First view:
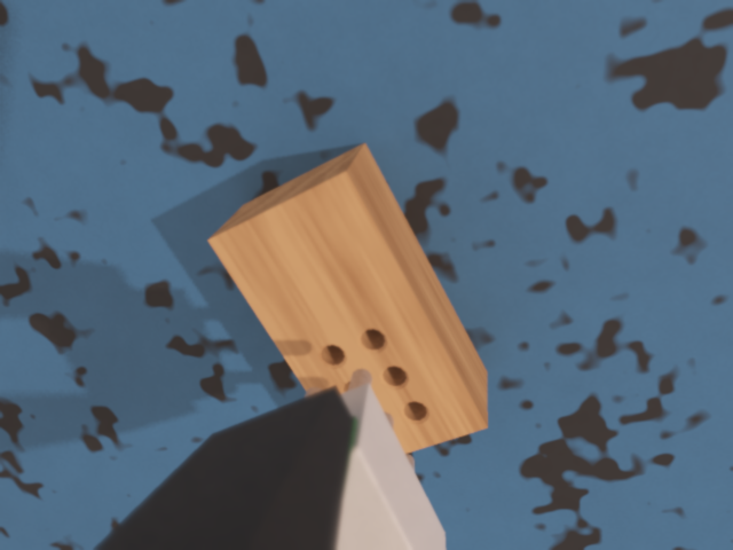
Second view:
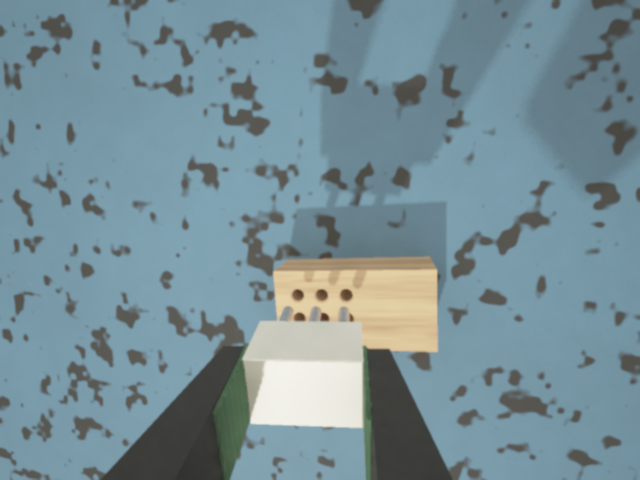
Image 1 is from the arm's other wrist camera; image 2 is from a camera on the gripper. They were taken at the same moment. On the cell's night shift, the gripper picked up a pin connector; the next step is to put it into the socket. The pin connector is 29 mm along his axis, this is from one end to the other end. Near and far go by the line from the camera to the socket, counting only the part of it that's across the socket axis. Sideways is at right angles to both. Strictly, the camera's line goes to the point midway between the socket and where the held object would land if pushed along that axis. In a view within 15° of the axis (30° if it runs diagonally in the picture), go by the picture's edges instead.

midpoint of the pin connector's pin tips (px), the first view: (360, 429)
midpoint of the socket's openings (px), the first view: (374, 385)
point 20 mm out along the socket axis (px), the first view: (353, 463)
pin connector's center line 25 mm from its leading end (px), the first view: (341, 538)
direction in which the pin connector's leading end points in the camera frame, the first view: [0.08, -0.30, 0.95]
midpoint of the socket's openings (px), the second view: (322, 307)
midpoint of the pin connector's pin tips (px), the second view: (316, 323)
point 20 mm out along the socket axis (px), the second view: (309, 333)
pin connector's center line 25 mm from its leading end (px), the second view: (306, 382)
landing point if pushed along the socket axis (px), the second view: (323, 307)
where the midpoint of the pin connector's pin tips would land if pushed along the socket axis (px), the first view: (372, 382)
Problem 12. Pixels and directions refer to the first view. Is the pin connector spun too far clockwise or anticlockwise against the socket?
clockwise
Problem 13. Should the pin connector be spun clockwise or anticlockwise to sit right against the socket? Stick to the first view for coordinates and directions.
anticlockwise
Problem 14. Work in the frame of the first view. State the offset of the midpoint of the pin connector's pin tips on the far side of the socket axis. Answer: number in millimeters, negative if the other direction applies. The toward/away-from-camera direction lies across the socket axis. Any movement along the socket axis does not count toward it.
-0.4
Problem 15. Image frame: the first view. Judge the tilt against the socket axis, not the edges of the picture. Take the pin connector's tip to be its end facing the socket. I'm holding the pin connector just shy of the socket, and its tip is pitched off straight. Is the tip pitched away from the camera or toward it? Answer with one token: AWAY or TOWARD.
AWAY
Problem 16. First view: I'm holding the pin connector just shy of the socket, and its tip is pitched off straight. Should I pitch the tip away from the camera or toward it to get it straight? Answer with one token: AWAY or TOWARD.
TOWARD
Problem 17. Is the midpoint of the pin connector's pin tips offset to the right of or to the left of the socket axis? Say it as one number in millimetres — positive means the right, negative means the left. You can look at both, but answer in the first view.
-0.3
